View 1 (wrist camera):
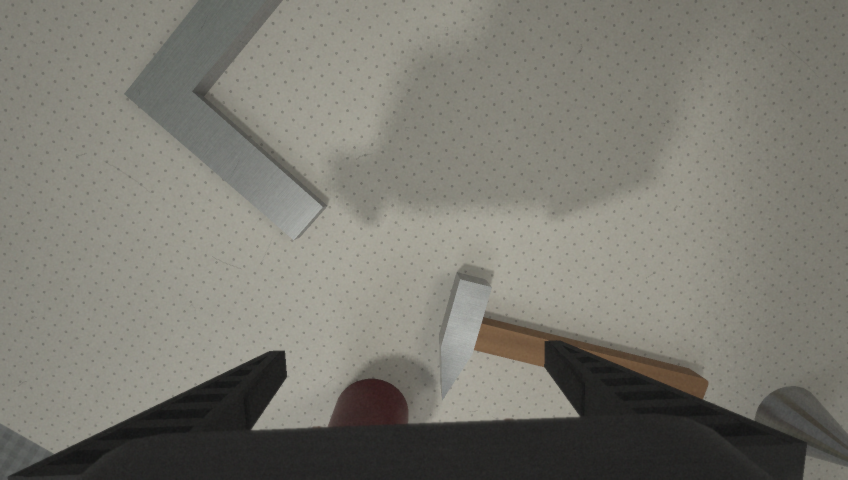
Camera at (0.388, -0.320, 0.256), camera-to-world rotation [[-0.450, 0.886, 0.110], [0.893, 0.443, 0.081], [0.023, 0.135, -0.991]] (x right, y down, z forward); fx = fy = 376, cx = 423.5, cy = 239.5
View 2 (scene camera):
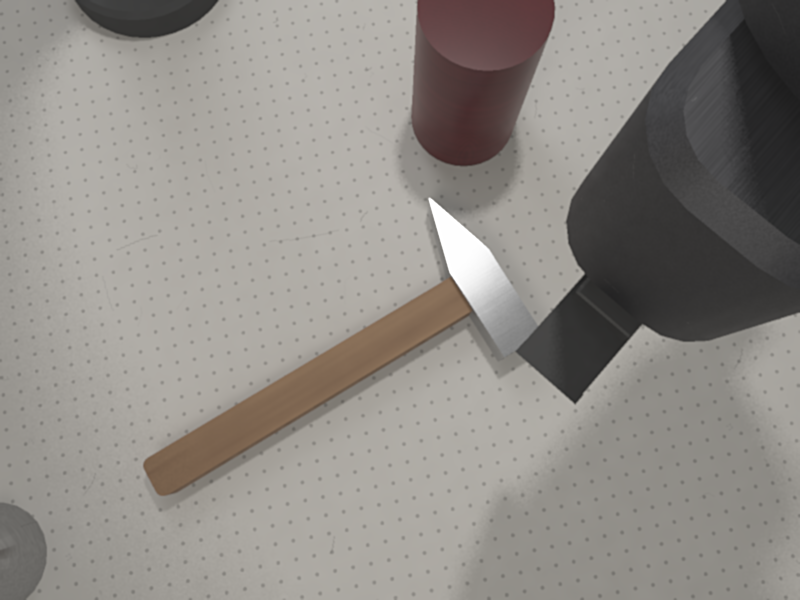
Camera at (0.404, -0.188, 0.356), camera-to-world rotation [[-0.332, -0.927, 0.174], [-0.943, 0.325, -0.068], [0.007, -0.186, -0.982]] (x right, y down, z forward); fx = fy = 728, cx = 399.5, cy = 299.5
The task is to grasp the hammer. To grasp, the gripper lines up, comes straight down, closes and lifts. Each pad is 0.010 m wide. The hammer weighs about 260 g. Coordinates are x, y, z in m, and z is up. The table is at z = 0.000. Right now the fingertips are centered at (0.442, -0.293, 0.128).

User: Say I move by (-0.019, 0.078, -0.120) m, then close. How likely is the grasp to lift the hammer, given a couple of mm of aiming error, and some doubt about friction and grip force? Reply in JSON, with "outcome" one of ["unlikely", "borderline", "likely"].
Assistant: {"outcome": "unlikely"}

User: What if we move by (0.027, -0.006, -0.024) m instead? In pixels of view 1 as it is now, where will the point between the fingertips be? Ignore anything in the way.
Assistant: (374, 380)

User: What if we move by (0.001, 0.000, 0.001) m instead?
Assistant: (415, 362)

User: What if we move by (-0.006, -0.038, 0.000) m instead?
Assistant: (325, 299)
